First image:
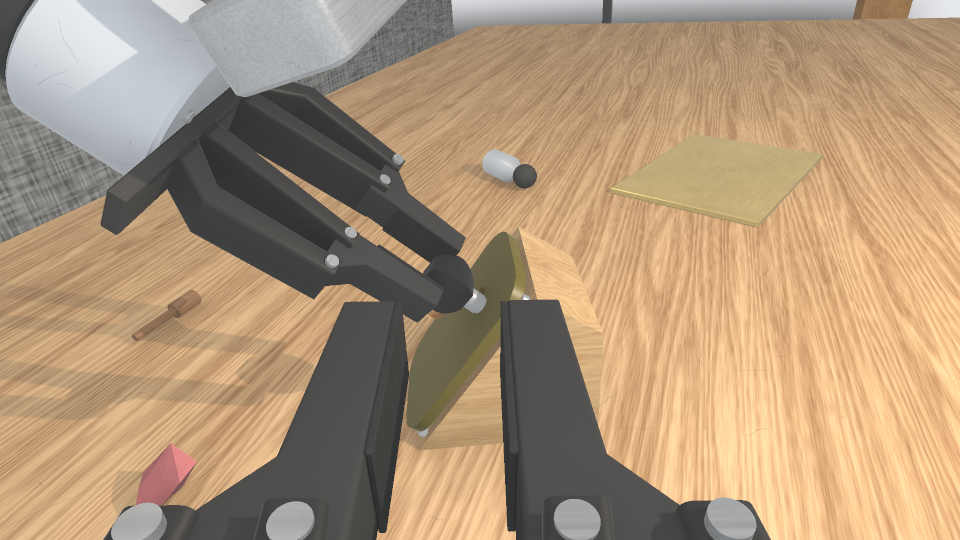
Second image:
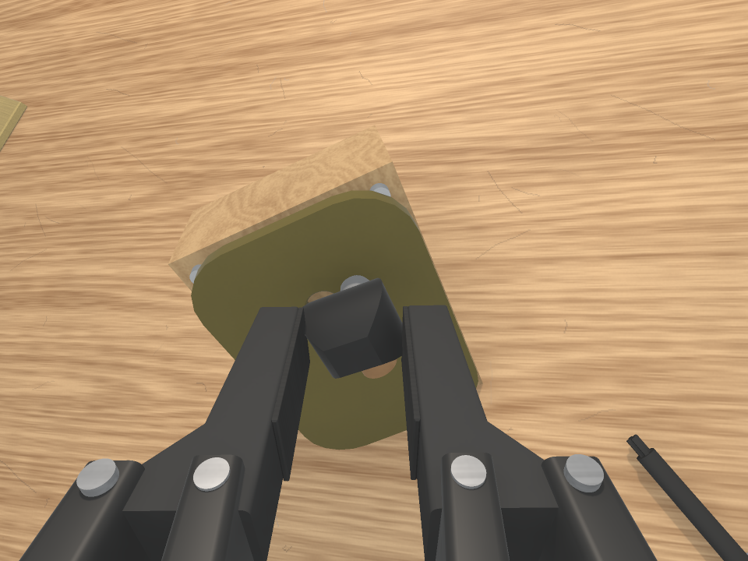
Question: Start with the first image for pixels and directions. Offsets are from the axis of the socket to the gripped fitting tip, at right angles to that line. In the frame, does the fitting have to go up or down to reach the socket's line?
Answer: It has to go up in the frame.
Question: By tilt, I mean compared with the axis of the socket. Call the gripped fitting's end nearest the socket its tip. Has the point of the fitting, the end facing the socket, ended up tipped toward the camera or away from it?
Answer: Toward the camera
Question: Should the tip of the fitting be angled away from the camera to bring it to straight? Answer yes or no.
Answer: yes
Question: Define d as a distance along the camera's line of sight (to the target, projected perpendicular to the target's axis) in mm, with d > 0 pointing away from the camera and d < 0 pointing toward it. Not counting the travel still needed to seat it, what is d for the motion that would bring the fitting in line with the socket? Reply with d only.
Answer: 10.6
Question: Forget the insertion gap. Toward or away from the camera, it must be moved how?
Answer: Away from the camera
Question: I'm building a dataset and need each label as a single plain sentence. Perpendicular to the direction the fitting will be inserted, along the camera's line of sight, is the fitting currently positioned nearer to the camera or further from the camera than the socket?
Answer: It is positioned nearer to the camera.
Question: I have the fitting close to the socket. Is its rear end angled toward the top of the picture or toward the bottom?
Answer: Top
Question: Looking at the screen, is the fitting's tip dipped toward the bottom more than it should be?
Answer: Yes
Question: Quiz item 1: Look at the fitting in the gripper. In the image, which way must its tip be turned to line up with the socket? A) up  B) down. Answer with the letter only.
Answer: A
